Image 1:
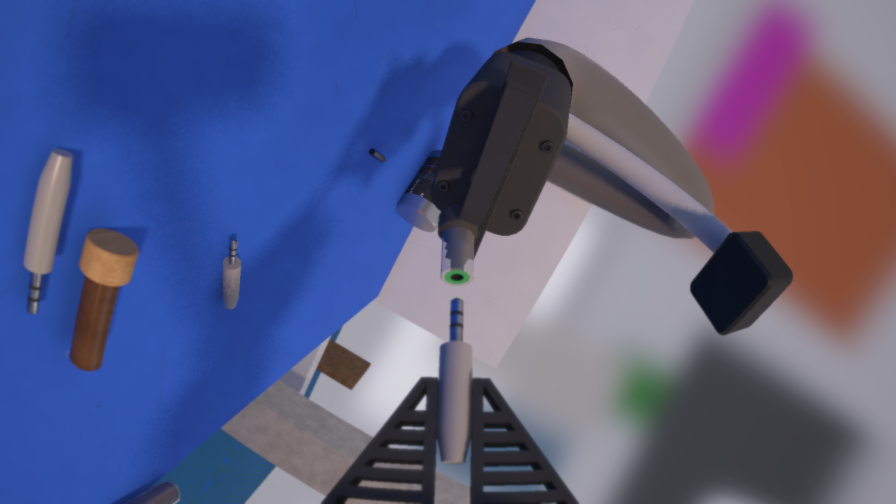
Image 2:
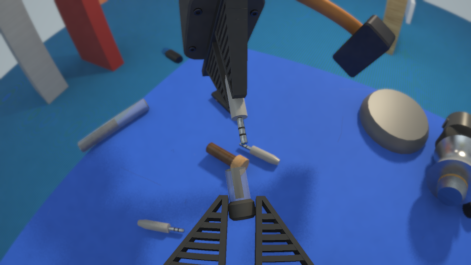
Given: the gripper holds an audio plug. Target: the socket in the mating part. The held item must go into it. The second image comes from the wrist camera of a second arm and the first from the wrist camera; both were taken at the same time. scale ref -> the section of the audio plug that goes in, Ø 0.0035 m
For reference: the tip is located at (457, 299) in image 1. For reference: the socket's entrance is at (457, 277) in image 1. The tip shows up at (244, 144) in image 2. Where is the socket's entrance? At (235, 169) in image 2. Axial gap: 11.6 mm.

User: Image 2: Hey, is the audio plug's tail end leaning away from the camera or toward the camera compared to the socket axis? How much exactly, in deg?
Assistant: 0.0 degrees
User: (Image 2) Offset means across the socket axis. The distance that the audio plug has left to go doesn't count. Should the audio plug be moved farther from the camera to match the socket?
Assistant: No
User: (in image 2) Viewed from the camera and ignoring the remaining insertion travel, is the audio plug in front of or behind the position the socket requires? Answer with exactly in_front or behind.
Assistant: behind
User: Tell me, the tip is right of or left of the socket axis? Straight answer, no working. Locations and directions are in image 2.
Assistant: Right
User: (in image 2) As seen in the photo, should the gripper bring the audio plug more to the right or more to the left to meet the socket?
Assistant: It should bring it more to the left.
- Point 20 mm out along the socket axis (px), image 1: (455, 339)
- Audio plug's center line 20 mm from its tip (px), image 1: (455, 370)
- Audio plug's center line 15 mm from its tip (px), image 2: (239, 116)
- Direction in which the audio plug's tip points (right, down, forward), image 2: [0.16, 0.94, -0.29]
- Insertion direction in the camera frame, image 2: [0.16, 0.94, -0.29]
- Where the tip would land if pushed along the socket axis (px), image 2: (248, 167)
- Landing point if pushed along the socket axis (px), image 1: (457, 264)
